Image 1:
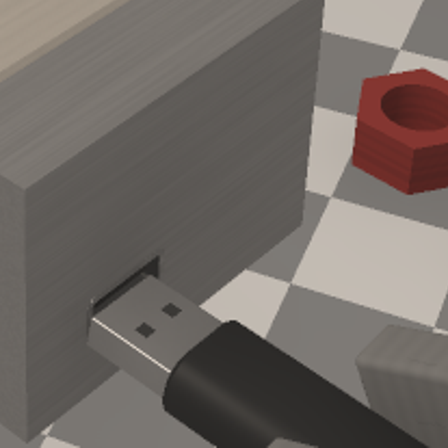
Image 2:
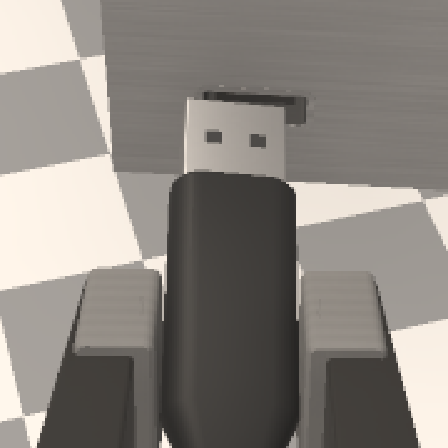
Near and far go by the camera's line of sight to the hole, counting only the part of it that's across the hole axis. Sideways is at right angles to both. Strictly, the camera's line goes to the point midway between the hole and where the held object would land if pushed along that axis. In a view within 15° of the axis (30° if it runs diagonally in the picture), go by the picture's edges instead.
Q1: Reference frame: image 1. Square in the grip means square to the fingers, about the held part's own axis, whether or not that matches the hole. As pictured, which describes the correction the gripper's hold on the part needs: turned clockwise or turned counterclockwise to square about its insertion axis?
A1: It needs to be turned counterclockwise.

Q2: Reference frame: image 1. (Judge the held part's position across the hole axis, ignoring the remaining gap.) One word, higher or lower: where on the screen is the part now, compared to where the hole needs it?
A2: lower

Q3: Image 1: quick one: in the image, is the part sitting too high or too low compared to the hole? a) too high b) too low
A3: b

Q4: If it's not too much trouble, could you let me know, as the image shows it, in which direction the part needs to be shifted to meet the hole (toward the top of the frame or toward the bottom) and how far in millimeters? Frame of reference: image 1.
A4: Toward the top of the frame, 2.0 mm

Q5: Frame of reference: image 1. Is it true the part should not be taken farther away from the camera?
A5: No

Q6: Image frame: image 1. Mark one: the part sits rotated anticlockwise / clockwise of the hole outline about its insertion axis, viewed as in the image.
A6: clockwise

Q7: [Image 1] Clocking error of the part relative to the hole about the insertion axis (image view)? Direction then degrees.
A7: CW 7 deg

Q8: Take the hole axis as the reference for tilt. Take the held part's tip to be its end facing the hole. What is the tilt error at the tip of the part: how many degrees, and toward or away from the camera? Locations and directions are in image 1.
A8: 6° toward the camera

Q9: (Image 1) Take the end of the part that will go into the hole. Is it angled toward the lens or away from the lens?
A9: Toward the lens
